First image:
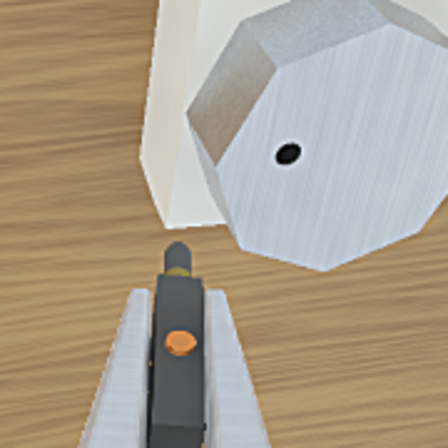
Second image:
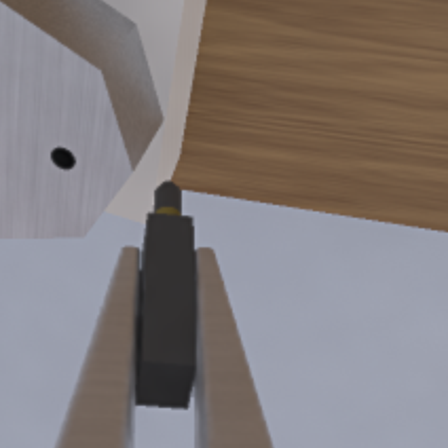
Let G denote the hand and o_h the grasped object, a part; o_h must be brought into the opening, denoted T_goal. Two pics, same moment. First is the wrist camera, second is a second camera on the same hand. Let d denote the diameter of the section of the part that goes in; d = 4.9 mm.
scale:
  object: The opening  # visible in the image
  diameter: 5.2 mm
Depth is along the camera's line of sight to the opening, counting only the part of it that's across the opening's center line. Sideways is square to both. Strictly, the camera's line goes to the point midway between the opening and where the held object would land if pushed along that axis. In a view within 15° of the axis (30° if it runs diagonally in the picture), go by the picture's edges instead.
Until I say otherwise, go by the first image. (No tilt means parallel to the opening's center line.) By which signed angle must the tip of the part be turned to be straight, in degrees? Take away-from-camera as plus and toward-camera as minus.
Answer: -9°
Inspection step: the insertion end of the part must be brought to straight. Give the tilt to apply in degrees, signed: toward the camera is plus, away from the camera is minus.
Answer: 9°
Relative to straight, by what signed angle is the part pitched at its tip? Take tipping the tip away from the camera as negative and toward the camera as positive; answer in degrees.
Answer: -9°
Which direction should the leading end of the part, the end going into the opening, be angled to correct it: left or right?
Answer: left
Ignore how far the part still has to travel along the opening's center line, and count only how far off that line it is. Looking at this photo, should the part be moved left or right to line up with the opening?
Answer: It should be moved right.
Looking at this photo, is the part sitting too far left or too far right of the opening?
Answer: It's sitting too far left.
